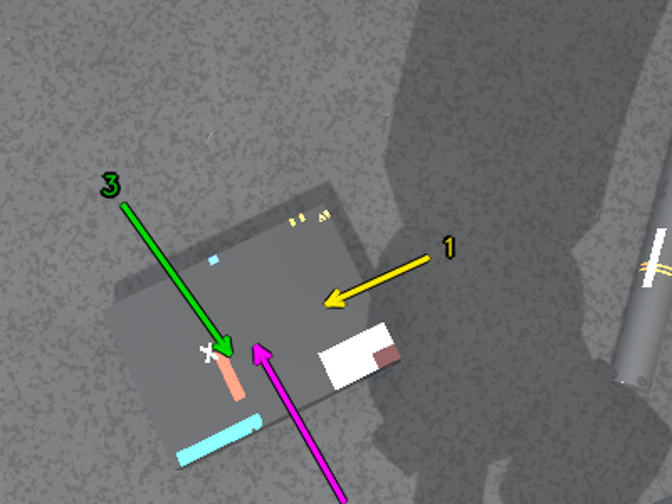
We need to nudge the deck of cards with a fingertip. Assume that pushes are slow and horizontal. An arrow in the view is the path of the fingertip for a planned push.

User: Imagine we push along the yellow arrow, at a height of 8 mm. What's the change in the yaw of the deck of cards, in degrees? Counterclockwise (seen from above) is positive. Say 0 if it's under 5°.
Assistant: 0
